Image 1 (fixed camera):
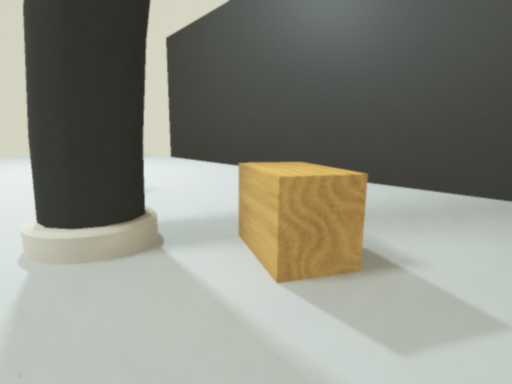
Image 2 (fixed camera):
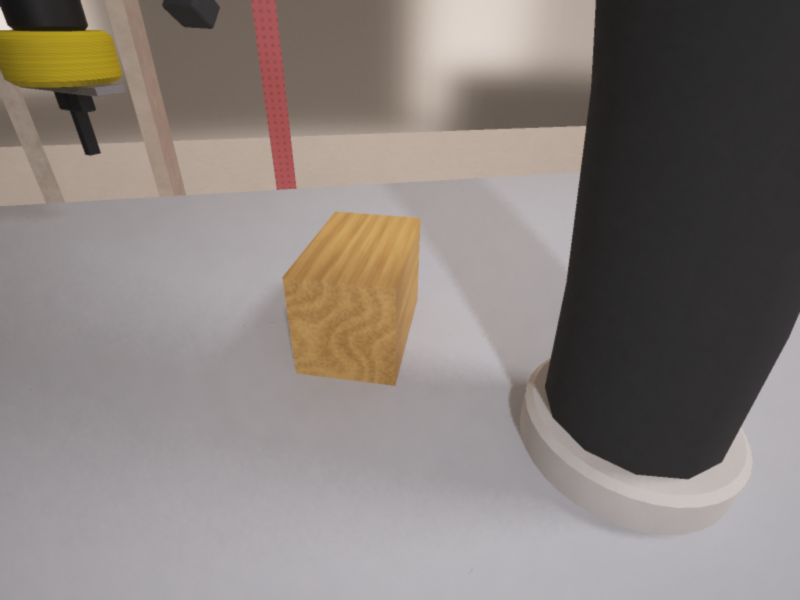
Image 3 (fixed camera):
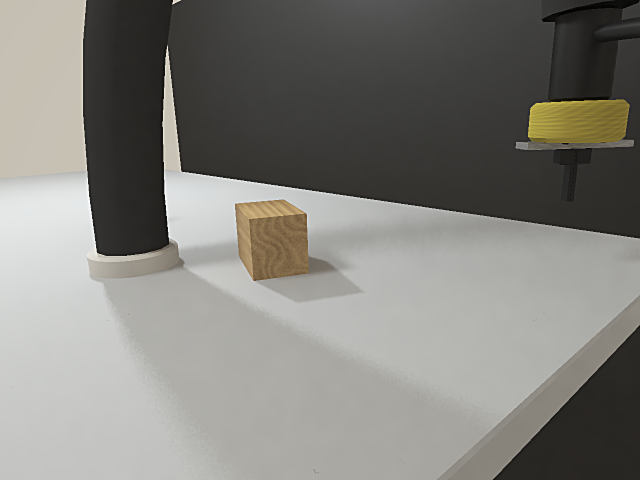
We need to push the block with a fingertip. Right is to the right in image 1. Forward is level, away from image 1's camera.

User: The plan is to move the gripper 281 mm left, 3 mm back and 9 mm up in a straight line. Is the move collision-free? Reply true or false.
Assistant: true
